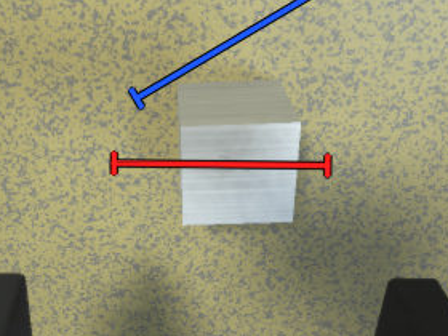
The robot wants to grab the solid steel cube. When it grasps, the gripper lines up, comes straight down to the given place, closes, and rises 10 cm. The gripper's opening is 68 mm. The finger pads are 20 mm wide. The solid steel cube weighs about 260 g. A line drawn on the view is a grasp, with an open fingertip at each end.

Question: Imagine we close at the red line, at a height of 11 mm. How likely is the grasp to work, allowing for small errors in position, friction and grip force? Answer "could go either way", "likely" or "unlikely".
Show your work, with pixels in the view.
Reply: Open fingertips: [114, 163] and [327, 165]
Way in: clear.
The fingers overlap it by 21 mm from their tips.
Width at the pads: 32 mm
Once gripped, the pads press on it head-on.
Weight: about 260 g
Center of mass: [232, 149], 10 mm horizontally from the middle of where it's gripped
The pads can hold that.
Answer: likely
